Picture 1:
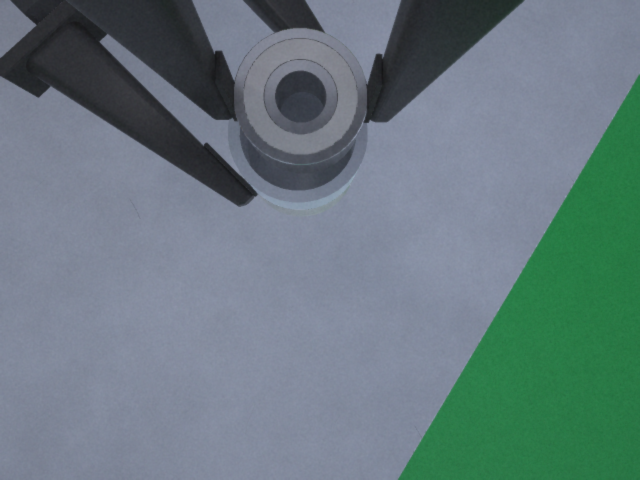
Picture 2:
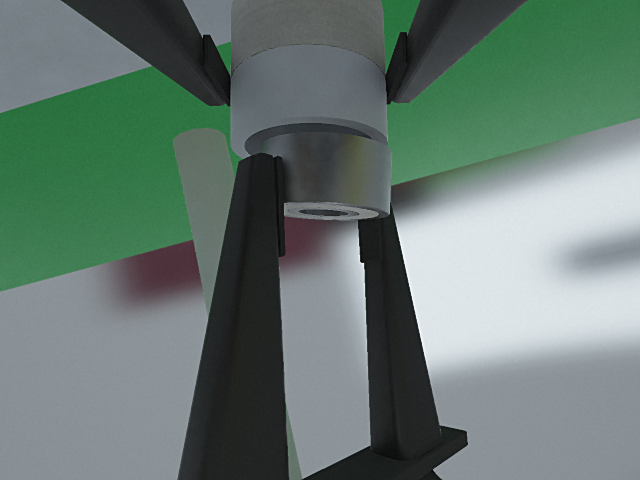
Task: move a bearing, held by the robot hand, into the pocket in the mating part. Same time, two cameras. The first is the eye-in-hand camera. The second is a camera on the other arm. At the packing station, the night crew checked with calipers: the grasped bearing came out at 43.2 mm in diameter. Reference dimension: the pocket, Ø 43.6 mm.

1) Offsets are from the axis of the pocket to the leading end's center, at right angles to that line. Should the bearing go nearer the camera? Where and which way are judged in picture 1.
Yes

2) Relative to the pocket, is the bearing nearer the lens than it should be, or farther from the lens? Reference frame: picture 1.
Farther

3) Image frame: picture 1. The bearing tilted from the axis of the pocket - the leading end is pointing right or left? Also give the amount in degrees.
1 deg right
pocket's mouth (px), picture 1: (298, 132)
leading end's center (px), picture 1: (302, 114)
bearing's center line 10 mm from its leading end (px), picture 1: (301, 106)
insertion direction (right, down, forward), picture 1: [-0.04, 0.04, 1.00]
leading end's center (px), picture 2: (326, 153)
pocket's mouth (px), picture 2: (309, 148)
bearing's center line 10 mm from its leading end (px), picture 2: (324, 183)
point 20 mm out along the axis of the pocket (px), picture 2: (310, 207)
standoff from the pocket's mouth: 2.7 mm
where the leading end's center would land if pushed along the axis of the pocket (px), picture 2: (326, 145)
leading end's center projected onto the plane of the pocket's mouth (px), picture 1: (302, 117)
